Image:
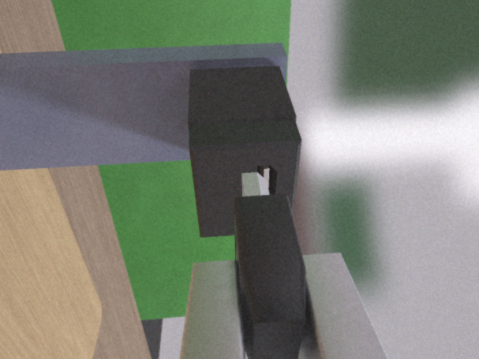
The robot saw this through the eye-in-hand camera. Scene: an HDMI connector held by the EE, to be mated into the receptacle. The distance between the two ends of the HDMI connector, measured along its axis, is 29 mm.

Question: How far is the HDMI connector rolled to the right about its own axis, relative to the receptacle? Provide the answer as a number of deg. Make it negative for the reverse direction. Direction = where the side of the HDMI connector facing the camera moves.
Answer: 0
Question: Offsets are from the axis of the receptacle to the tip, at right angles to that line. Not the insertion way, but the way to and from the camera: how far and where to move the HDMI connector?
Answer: 19.2 mm farther from the camera
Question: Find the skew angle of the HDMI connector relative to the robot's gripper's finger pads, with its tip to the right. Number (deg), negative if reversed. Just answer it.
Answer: -1
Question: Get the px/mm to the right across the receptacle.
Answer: 3.7
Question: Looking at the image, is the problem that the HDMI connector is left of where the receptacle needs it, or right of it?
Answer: It's left of it.
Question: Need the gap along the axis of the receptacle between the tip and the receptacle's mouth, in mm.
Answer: 23.4 mm
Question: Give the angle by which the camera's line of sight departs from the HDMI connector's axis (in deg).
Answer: 45 degrees
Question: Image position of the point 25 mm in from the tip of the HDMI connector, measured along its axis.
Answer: [272, 322]
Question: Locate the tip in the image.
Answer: [253, 199]
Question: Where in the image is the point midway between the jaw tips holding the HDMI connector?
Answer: [266, 288]
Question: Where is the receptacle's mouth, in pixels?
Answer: [266, 186]
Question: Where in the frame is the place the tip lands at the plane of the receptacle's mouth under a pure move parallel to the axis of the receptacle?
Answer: [243, 129]
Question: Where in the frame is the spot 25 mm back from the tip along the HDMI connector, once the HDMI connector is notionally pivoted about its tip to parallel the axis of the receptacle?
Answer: [271, 322]
